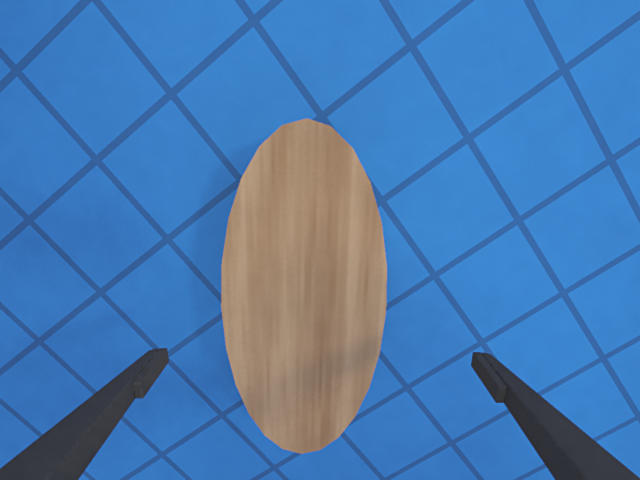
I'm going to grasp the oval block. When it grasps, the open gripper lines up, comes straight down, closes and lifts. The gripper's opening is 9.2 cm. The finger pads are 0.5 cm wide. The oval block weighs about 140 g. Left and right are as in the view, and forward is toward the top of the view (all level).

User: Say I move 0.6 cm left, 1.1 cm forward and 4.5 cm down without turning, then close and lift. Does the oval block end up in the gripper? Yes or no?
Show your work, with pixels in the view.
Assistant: Open fingertips: (197, 269) and (415, 272)
Their height above the table: 1.7 cm
Way in: clear.
The fingers overlap it by 1.8 cm from their tips.
Width at the pads: 6.0 cm
Once gripped, the pads press on it head-on.
Weight: about 140 g
Center of mass: (305, 290), 0.9 cm horizontally from the middle of where it's gripped
The pads can hold that.
Answer: Yes

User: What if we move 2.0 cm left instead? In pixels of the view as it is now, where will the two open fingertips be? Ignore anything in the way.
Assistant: (104, 354) and (405, 358)

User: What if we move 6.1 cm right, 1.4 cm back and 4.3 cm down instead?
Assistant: (354, 324) and (566, 327)

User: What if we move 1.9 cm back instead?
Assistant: (175, 407) and (464, 410)

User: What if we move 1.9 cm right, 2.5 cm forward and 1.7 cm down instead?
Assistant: (239, 258) and (517, 261)
